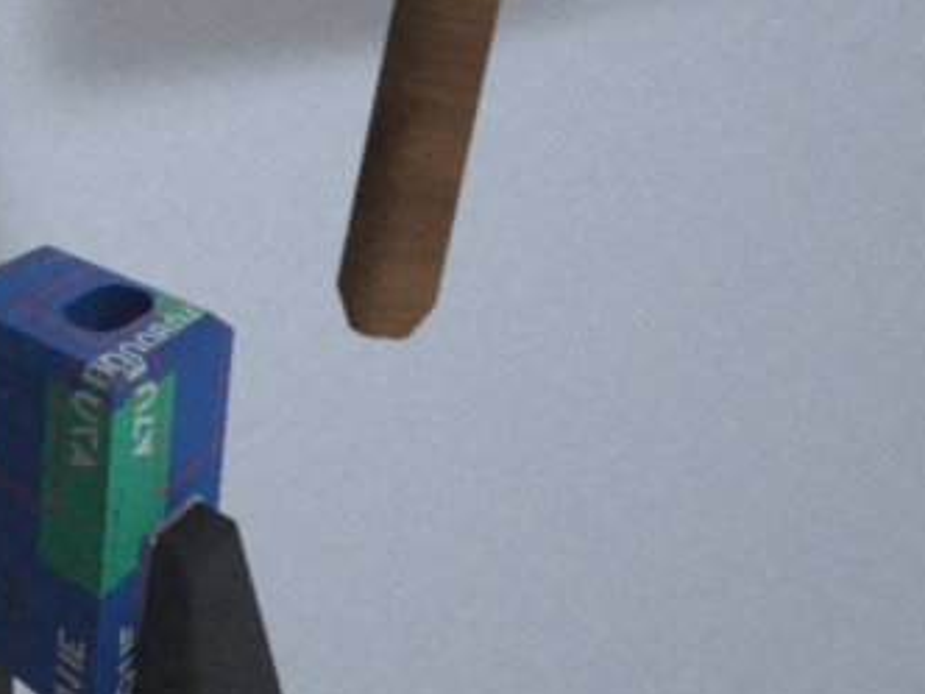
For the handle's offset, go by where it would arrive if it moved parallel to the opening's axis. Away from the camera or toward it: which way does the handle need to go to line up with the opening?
away
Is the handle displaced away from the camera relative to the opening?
No
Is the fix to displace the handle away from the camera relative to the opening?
Yes
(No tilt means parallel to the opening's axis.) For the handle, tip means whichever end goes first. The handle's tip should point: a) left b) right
b
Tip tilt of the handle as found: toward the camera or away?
As found, the tip is tilted 7° toward the camera.
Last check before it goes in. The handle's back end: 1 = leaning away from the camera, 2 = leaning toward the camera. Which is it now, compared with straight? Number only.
1
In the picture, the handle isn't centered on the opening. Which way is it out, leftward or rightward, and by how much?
Rightward, 30.3 mm
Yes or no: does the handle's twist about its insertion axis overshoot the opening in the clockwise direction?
Yes
